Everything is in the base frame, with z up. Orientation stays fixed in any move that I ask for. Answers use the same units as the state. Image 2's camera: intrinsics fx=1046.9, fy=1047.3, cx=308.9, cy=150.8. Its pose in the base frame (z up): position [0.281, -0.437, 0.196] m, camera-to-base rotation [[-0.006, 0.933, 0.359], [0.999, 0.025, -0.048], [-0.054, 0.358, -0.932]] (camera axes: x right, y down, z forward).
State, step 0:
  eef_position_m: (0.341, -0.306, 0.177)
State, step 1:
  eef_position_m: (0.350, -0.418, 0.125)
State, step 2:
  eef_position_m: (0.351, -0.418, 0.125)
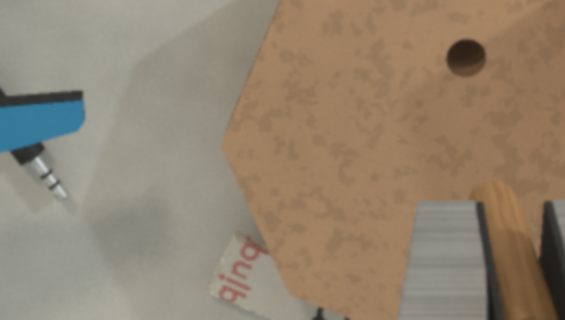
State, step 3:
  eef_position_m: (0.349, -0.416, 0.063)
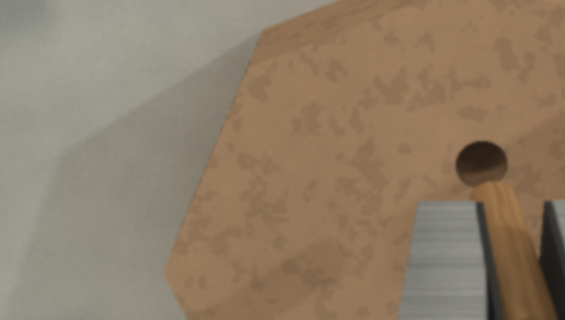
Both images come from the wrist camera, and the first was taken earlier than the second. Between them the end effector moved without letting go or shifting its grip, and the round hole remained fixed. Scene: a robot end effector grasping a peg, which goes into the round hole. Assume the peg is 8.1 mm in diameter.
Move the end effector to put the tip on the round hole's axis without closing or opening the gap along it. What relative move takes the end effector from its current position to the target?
(0.000, 0.000, 0.000)

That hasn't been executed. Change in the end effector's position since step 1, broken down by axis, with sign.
(-0.001, 0.002, -0.062)
